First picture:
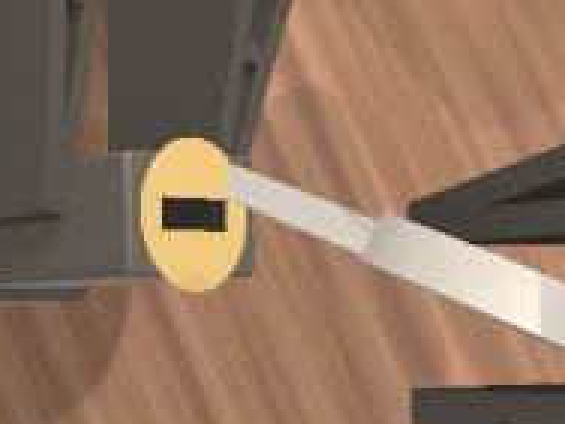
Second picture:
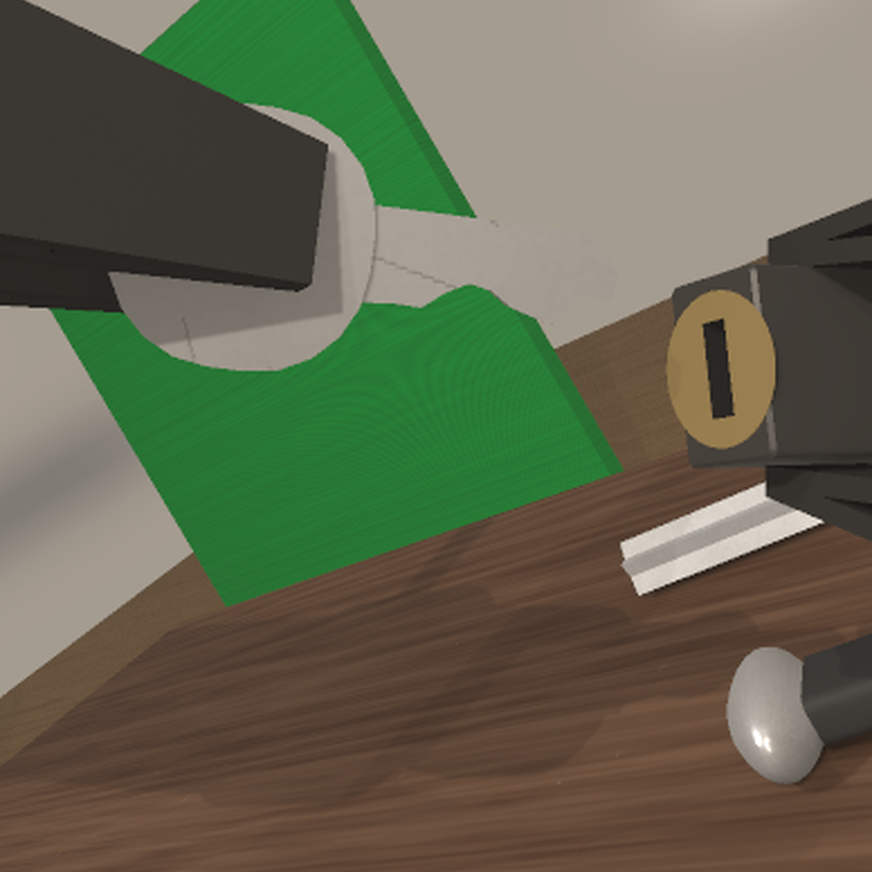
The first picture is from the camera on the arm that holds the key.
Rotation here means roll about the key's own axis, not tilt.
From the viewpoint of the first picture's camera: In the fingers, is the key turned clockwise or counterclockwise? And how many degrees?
Clockwise, 19°
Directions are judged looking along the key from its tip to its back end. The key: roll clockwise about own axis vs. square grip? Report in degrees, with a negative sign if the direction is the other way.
-19
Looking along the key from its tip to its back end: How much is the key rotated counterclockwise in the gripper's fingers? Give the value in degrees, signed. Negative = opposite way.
19
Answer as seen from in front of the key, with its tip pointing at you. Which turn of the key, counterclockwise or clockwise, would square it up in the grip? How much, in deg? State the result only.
Clockwise, 19°
